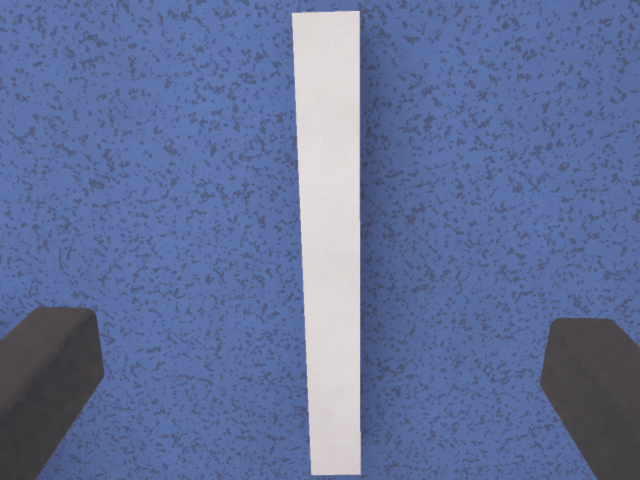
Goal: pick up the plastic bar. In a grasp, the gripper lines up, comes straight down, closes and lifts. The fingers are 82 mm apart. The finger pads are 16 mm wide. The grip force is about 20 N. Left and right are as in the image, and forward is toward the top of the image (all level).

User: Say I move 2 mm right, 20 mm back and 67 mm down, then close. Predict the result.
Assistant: The fingers miss it, and close on air.

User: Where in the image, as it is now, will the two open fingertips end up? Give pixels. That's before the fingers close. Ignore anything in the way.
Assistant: (201, 288) and (462, 293)

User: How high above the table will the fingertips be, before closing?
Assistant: 24 mm
